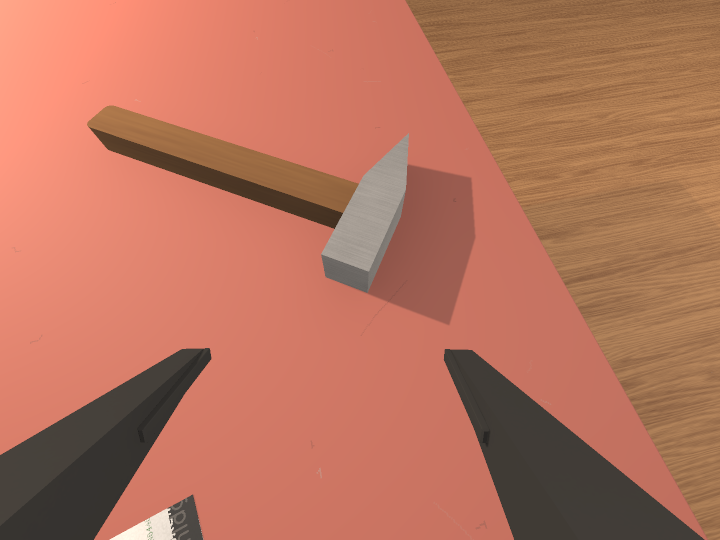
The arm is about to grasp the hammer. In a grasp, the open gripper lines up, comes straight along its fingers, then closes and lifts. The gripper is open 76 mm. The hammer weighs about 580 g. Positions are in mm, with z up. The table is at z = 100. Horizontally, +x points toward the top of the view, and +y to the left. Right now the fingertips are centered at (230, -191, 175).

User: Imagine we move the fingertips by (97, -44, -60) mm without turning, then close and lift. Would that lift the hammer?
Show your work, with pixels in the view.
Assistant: Open fingertips: (352, 220) and (474, 220)
Their height above the table: 15 mm
Way in: a finger hits the hammer at (350, 228).
Answer: No.

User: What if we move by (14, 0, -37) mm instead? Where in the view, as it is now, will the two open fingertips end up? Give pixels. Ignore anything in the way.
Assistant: (250, 341) and (421, 341)

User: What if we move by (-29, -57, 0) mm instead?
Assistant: (388, 456) and (652, 456)

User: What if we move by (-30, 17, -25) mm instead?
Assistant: (172, 457) and (389, 457)

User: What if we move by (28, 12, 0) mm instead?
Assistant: (194, 276) and (402, 277)

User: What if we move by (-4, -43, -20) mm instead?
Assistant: (345, 377) and (548, 377)

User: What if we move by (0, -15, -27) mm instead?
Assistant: (274, 369) and (465, 370)

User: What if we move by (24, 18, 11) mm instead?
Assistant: (158, 272) and (387, 273)
